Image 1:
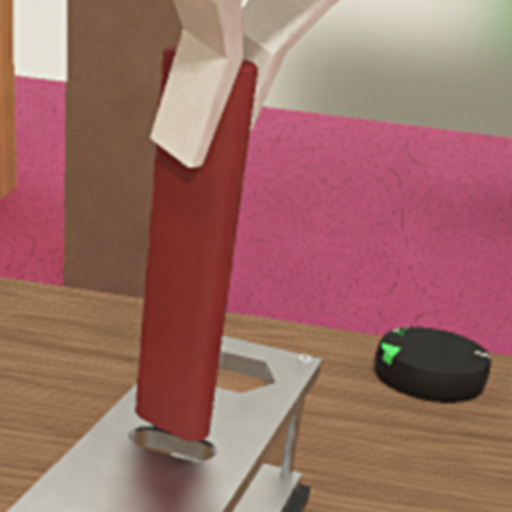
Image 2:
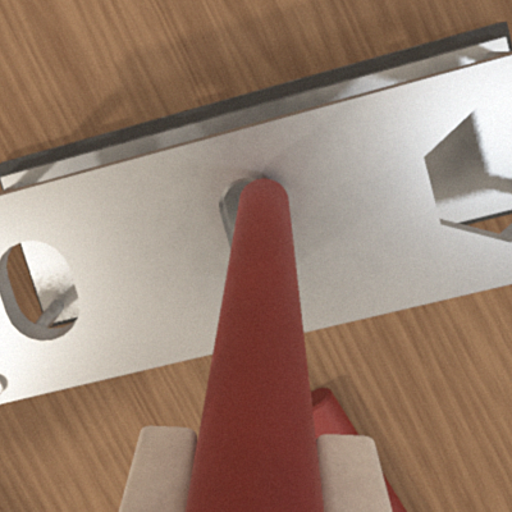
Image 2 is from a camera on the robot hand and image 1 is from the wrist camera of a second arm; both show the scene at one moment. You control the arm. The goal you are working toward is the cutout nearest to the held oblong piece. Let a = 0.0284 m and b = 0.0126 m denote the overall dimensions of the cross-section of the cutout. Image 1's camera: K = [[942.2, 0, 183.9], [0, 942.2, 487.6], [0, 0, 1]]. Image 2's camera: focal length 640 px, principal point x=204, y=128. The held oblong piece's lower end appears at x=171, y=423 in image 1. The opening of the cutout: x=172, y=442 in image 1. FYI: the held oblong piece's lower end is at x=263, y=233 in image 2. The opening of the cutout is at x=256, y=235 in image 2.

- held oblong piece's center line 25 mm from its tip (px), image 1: x=179, y=355
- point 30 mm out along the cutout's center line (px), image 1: x=179, y=359
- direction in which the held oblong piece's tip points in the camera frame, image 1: [-0.10, 0.81, 0.57]
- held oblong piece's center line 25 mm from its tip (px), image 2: x=262, y=271
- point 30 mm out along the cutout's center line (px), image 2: x=255, y=277
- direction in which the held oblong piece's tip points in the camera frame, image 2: [0.10, -0.15, 0.98]
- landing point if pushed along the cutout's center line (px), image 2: x=263, y=227
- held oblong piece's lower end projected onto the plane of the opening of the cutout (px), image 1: x=170, y=438

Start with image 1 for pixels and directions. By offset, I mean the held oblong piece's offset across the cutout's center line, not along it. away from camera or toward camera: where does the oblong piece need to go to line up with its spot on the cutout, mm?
toward camera, 3 mm

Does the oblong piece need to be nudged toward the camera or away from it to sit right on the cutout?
Toward it

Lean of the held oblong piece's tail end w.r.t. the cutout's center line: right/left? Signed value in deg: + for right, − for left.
1

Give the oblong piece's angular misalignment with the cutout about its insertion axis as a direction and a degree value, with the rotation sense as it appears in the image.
clockwise 16 deg

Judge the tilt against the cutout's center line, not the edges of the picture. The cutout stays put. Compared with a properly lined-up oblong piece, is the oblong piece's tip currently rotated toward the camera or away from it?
The tip is rotated 2° away from the camera.

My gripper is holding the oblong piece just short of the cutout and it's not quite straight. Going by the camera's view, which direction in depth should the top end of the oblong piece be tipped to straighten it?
Away from the camera
